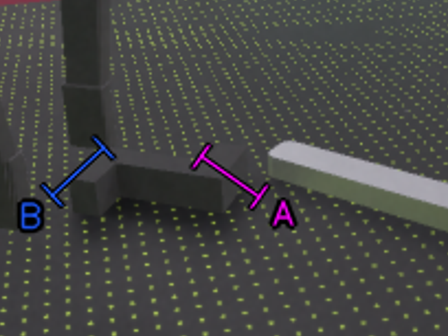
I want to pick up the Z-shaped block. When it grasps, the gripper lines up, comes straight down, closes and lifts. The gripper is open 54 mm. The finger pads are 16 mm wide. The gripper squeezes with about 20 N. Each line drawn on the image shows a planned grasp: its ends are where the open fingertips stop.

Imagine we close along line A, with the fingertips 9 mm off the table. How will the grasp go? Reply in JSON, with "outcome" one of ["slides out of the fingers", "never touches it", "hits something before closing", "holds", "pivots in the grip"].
{"outcome": "holds"}
